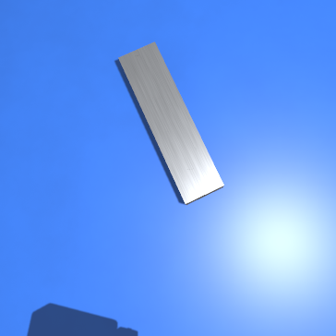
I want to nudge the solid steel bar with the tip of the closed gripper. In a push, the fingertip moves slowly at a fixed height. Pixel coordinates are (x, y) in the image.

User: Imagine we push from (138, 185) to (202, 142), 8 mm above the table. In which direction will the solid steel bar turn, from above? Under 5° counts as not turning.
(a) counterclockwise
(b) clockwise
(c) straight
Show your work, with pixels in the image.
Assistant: In the image, it goes mostly right.
The center of mass is at (170, 122).
The push's line passes below the center of mass.
Pushing right, below the center of mass, turns it counterclockwise.
Answer: a
